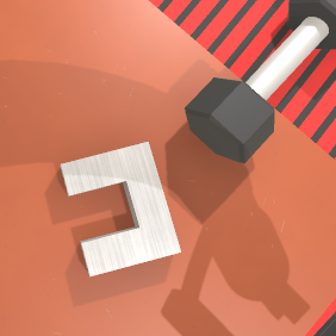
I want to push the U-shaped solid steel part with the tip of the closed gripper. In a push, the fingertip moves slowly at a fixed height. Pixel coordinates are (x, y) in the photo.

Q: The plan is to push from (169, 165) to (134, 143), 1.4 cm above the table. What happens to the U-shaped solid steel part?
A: It slides, and turns counterclockwise by about 15° (seen from above).
